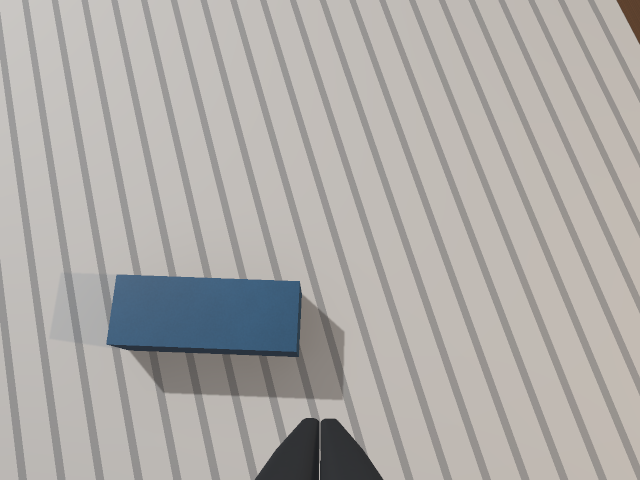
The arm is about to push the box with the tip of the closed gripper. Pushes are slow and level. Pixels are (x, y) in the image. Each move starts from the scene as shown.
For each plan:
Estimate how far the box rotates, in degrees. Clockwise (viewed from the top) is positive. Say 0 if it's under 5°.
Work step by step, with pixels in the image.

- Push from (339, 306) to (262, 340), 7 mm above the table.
Center of mass: (211, 317)
Looking along the push, its line passes 18 mm left of the center of mass.
Pushing on the left turns it clockwise.
Answer: 27

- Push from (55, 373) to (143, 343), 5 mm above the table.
Center of mass: (211, 317)
The line of the push goes through the center of mass.
That leaves almost no lever to turn it.
Answer: 0

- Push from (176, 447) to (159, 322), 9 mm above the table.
Center of mass: (211, 317)
Looking along the push, its line passes 24 mm left of the center of mass.
Pushing on the left turns it clockwise.
Answer: 19

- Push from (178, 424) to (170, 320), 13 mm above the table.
Center of mass: (211, 317)
Looking along the push, its line passes 18 mm left of the center of mass.
Pushing on the left turns it clockwise.
Answer: 20

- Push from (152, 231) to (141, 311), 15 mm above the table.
Center of mass: (211, 317)
Looking along the push, its line passes 30 mm right of the center of mass.
Pushing on the right turns it counterclockwise.
Answer: -36

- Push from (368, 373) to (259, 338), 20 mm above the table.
Center of mass: (211, 317)
Looking along the push, its line passes 3 mm left of the center of mass.
That leaves almost no lever to turn it.
Answer: 0
